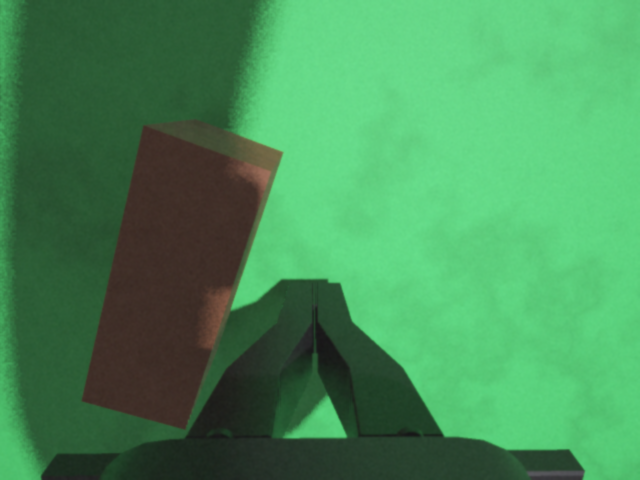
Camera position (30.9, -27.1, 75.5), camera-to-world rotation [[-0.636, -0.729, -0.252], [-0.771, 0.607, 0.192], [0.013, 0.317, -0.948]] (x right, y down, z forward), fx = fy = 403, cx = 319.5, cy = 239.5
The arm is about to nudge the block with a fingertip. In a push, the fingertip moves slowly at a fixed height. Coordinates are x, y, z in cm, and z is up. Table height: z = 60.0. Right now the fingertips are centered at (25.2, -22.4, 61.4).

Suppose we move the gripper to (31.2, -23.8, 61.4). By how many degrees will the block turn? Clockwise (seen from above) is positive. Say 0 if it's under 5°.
-29
